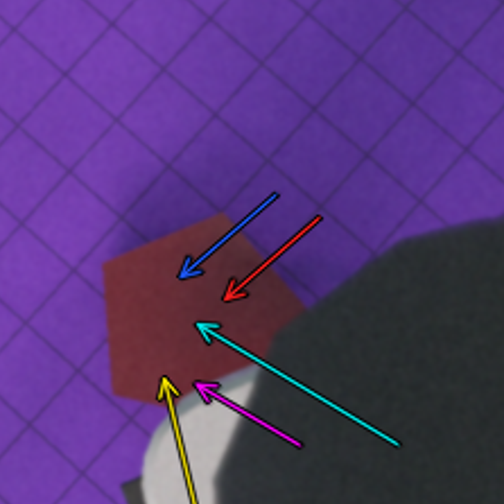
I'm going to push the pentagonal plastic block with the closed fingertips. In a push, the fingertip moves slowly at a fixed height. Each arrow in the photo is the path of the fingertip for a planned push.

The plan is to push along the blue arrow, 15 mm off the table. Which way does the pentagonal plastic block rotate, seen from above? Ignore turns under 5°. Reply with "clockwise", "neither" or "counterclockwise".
counterclockwise
